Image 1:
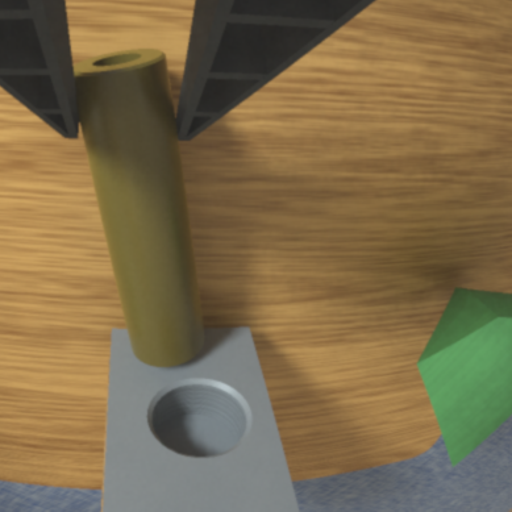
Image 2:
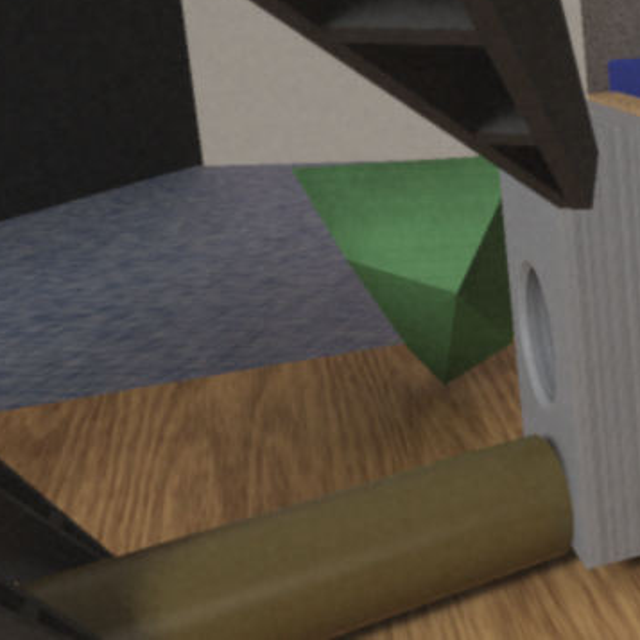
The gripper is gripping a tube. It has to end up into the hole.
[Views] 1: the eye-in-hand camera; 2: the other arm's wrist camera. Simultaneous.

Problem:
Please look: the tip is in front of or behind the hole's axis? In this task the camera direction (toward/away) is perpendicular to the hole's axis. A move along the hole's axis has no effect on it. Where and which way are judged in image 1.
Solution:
Behind

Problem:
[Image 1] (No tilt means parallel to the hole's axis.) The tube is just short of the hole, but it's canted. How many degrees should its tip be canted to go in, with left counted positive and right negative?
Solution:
+11°

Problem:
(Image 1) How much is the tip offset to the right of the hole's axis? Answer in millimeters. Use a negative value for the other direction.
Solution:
-17

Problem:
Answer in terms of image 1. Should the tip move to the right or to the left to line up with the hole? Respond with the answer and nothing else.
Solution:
Right

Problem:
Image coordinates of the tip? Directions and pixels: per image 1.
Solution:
[167, 340]

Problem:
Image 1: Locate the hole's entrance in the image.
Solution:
[200, 415]

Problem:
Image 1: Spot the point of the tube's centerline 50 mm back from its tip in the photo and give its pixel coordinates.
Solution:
[150, 247]

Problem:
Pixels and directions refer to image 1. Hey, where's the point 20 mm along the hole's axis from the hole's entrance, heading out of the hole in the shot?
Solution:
[206, 382]

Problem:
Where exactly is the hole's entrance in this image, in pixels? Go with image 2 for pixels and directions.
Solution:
[535, 335]

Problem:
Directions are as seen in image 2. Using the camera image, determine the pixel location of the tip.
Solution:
[546, 493]

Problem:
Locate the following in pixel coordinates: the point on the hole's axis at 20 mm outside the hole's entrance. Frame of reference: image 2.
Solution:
[458, 349]

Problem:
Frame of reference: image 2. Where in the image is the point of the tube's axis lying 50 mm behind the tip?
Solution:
[350, 557]

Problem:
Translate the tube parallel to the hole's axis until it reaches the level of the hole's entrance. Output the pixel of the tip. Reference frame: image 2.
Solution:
[558, 491]

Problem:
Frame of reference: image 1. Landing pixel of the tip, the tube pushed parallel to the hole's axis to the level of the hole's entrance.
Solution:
[167, 345]

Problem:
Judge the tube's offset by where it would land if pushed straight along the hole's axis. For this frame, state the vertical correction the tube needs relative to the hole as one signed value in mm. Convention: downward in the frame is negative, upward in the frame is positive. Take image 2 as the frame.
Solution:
+40 mm

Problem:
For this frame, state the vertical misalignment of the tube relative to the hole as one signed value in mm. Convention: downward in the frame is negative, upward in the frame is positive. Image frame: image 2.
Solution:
-40 mm
